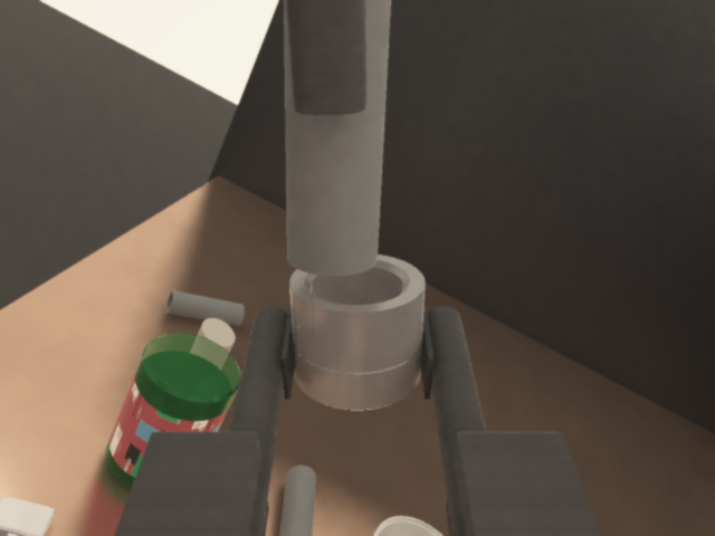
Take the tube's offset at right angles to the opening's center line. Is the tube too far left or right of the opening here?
left
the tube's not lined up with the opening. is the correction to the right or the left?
to the right
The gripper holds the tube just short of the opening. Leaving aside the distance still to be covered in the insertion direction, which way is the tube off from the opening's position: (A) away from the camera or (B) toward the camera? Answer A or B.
A
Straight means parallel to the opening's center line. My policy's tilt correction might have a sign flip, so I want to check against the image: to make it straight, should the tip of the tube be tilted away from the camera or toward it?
The tip should be tilted away from the camera.
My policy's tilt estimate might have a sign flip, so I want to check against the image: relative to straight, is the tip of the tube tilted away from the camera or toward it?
The tip is tilted toward the camera.
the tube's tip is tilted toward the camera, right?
yes
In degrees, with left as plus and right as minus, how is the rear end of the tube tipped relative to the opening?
-2°
